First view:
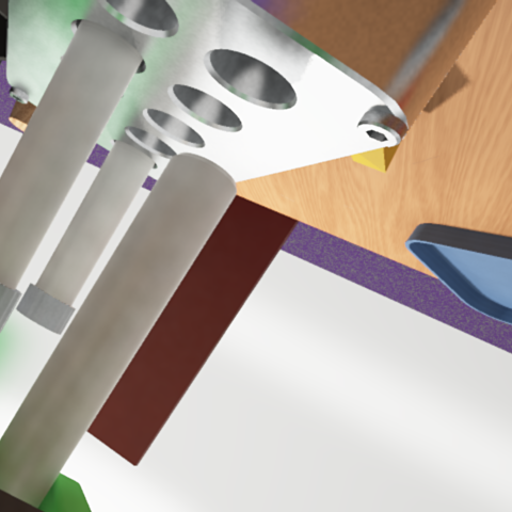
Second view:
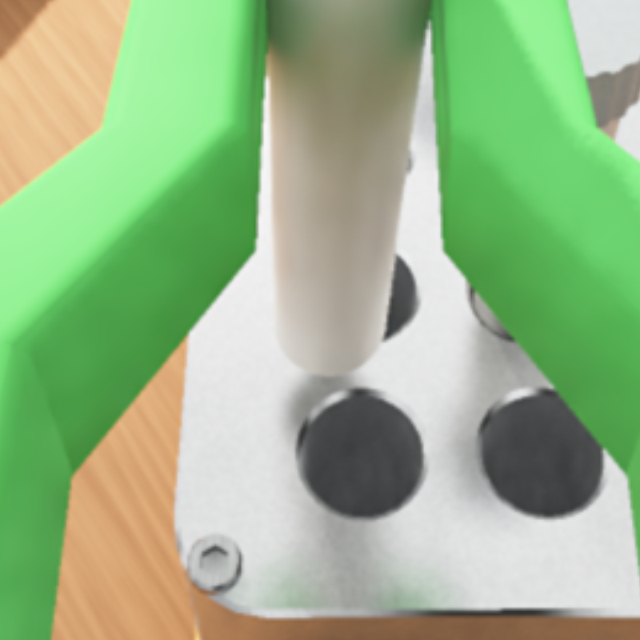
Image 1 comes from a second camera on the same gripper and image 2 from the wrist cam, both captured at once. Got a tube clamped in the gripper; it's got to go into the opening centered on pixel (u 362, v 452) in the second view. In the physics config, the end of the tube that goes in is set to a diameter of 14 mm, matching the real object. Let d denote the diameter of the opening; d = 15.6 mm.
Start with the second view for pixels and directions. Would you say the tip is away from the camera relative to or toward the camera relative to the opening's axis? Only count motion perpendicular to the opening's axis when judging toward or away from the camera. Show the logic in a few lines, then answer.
The second view: tip at (329, 323), opening at (362, 452)
The first view: tip at (205, 172), opening at (249, 80)
Let g be the gap along the axis, d the offset away from the second view's camera, and s the offset to the right in the second view
s ≈ -4.2 mm
In the second view it looks 14.9 mm out along the axis: 0.39 g + 0.92 d + 0.03 s = 14.9
In the first view it looks 15.7 mm out along the axis: 0.94 g + 0.34 d - 0.07 s = 15.7
Solving: g = 12.4 mm, d = 11.1 mm
So: away
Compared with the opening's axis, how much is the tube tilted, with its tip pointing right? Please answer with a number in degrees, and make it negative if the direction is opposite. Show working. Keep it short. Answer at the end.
Tip at (329, 323)
50 mm back along its center line: (340, 125)
If it were straight, that would be at (323, 81)
The difference has a component of 17.3 px right
At about 10.18 px/mm, that's 17.3 / 10.18 = 1.7 mm
Its rear end leans asin(1.7 / 50) = 2° that way, so its tip points left
So: -2
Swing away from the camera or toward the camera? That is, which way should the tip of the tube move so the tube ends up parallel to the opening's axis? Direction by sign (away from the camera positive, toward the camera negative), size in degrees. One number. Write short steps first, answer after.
If it were straight, the tube would be seen about 27° from end-on
It's seen about 22° from end-on
Its rear end leans 27 - 22 = 5° toward the camera, so its tip points away from the camera
So: -5
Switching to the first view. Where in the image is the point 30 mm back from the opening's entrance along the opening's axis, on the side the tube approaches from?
(150, 246)
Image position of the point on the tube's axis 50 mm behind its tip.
(65, 397)
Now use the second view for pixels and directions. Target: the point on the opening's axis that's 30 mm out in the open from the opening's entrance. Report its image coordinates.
(364, 339)
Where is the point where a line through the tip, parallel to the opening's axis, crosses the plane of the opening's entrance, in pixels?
(330, 369)
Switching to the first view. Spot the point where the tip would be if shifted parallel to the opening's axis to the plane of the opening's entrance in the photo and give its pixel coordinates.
(244, 108)
